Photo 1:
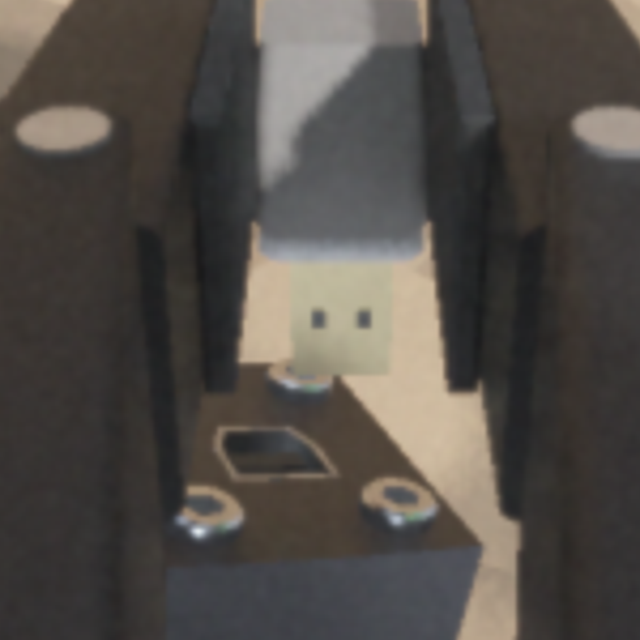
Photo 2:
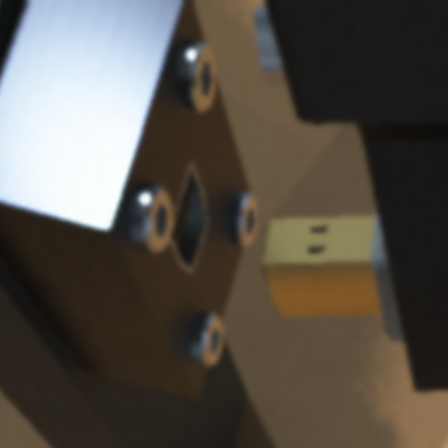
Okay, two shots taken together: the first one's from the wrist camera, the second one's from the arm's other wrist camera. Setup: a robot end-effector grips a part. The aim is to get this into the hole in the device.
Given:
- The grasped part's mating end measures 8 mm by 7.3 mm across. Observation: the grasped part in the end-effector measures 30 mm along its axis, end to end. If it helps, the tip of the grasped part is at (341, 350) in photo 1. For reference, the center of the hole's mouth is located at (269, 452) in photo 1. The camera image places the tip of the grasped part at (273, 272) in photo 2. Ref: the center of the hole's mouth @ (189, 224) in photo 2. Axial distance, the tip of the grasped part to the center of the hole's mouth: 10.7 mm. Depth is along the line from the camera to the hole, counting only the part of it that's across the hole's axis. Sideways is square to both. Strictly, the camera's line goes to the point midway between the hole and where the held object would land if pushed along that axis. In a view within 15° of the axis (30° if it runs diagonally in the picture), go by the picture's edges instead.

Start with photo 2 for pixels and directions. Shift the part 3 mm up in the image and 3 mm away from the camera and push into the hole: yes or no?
No. Tilt the part's back end 15.6° down in the image, pivoting on its tip. Roll it 21.7° counterclockwise, as seen from its back end. Then make that move, and guide it straight in.
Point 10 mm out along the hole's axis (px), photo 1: (290, 349)
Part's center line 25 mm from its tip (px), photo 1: (341, 79)
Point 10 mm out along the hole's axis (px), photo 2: (279, 248)
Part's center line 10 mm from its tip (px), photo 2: (364, 269)
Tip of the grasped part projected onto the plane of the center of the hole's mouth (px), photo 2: (176, 246)
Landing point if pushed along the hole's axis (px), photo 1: (318, 459)
